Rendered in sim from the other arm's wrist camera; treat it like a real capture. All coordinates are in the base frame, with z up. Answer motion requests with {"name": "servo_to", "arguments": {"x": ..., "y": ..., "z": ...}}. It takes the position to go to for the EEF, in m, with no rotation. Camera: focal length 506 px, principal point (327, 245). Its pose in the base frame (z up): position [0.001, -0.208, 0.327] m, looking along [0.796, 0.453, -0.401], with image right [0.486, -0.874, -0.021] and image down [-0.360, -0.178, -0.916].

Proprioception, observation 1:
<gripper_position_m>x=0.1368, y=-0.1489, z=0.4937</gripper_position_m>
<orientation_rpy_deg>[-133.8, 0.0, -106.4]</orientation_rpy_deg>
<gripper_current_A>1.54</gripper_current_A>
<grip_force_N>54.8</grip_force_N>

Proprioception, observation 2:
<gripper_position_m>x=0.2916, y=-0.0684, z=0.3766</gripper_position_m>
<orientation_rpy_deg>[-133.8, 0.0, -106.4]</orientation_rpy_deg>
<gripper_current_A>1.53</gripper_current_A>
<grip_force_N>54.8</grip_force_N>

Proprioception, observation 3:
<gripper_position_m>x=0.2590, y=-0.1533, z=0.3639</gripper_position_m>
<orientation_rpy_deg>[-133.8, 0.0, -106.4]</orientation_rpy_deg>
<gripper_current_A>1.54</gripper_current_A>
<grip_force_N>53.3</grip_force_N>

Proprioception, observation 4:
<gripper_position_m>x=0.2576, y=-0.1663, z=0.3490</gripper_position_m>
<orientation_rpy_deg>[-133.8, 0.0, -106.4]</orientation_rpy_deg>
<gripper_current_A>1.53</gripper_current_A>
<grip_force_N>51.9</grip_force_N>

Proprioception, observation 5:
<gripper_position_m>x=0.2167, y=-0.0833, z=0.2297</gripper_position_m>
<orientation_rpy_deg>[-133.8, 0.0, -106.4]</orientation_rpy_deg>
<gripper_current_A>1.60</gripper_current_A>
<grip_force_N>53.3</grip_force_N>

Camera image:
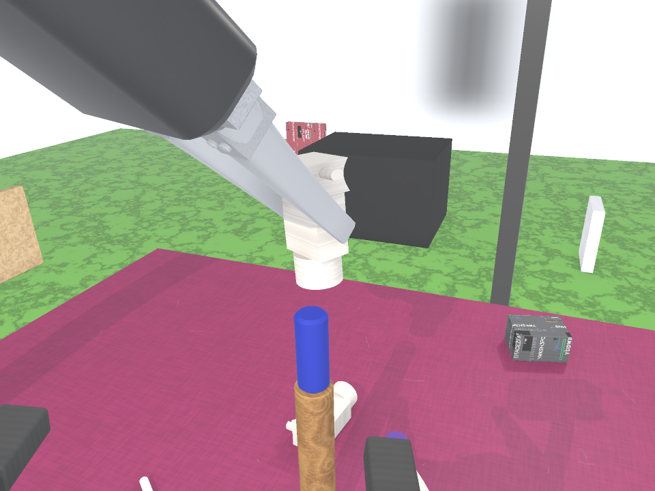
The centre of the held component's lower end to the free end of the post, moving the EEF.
{"name": "servo_to", "arguments": {"x": 0.2192, "y": -0.0753, "z": 0.2054}}
